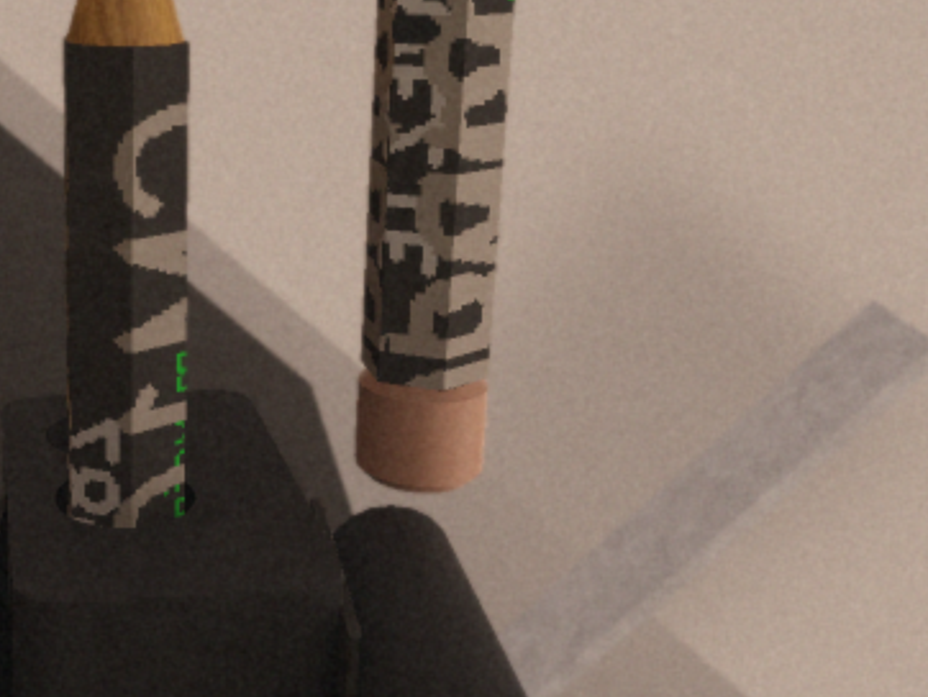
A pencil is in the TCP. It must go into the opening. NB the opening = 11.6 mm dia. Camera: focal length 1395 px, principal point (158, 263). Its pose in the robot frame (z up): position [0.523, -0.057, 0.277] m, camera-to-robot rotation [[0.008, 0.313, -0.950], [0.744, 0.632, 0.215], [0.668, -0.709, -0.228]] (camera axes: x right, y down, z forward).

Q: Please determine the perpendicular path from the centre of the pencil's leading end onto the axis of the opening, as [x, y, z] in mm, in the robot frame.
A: [-12.5, -18.9, -17.6]

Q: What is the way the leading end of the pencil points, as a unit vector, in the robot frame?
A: [0.06, 0.66, -0.75]

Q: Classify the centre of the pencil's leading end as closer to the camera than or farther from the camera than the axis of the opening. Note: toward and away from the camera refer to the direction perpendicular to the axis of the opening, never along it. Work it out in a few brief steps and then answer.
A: Leading end at (417, 472), opening at (109, 433)
Gap along the axis ≈ 1.7 mm
Pushed straight in, it lands at (416, 490)
Its miss has a component of 46.2 px closer to the camera
Scale that way ≈ 4.51 px/mm
Offset = 46.2 / 4.51 = 10.2 mm
=> Closer

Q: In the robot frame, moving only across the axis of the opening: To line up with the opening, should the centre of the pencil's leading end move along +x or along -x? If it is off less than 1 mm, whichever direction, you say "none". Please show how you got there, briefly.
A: Move right ≈ -26.8 mm, along [0.08, 0.74, 0.66]
Move farther from the camera ≈ 10.2 mm, along [-0.99, 0.10, 0.01]
x: -26.8 × 0.08 + 10.2 × -0.99 = -12.2 mm
=> -x

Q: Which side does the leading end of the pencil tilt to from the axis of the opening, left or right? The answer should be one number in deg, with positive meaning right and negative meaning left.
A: 0

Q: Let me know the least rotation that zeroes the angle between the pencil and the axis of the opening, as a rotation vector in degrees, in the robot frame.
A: [0, 0, 0]

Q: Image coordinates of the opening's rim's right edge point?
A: (172, 435)

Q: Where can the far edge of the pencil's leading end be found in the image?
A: (412, 452)

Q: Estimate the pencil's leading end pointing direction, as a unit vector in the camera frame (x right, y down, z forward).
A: [-0.01, 0.97, 0.26]

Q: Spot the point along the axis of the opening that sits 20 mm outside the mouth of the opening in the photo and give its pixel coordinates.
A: (108, 221)

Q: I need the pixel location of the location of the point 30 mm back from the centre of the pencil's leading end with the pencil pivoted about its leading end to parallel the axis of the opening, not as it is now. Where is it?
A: (438, 112)
